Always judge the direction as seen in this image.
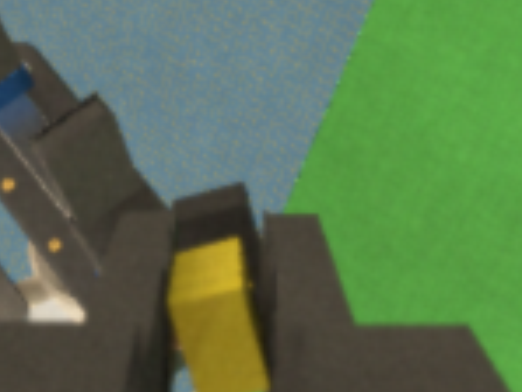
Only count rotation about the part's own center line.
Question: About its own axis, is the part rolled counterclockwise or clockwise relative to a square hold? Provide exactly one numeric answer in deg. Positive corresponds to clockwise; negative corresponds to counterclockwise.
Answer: -16

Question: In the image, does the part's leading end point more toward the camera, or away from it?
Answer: Away
